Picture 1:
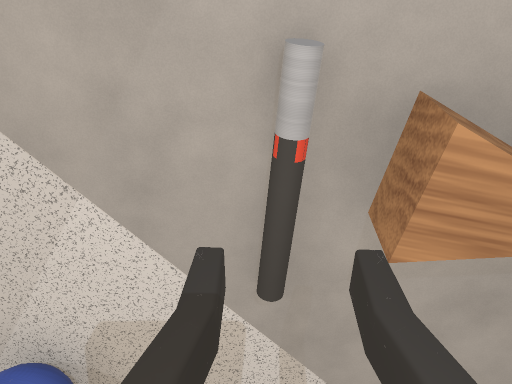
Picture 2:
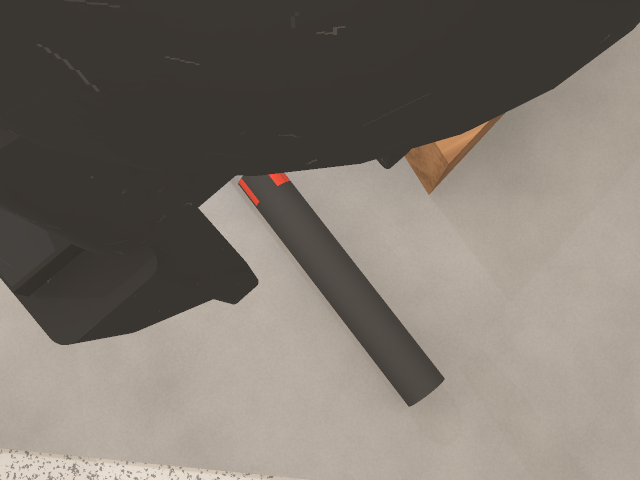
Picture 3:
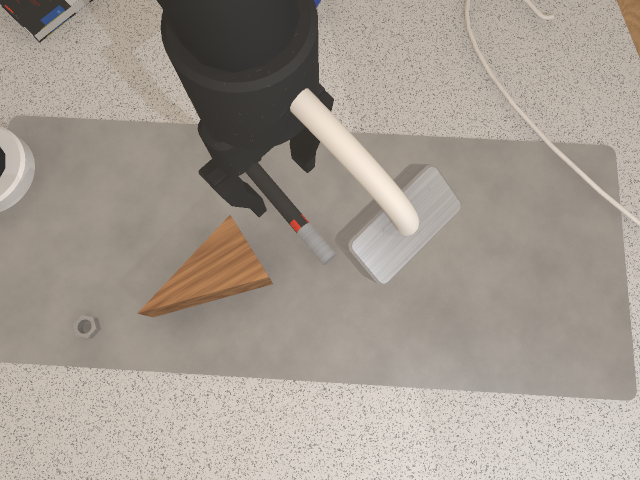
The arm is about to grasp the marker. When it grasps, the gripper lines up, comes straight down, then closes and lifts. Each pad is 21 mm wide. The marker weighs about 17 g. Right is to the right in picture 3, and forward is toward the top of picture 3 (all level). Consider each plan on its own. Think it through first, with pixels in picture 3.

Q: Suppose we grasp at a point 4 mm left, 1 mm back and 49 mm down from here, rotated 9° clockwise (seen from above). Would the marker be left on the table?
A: Open fingertips: [259, 216] and [300, 189]
Their height above the table: 18 mm
Way in: clear.
Between the pads: nothing. They close 2 mm short of it.
Answer: Yes.

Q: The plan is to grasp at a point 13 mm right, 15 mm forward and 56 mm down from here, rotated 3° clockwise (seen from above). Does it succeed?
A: Open fingertips: [279, 204] and [315, 174]
Their height above the table: 12 mm
Way in: a finger hits the marker at [284, 210].
Answer: No

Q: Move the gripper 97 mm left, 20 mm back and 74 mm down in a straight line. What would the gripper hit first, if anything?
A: Path of the gripper's tip: [279, 183] to [188, 228]
Height above the table: 68 mm to -7 mm
After 45 mm, a finger hits the triangular block at [230, 225].
Answer: The triangular block

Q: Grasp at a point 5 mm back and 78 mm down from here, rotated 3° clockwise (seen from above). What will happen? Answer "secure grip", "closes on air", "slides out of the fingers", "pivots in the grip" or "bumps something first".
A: Open fingertips: [267, 230] and [303, 200]
Their height above the table: -10 mm
Way in: a finger hits the table at [272, 235].
Answer: bumps something first

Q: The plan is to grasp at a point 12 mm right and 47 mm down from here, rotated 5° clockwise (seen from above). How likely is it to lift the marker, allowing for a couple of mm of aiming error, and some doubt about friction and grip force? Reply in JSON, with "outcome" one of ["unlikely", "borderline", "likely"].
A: Open fingertips: [277, 215] and [315, 185]
Their height above the table: 21 mm
Way in: clear.
Between the pads: nothing. They close 5 mm short of it.
Answer: {"outcome": "unlikely"}
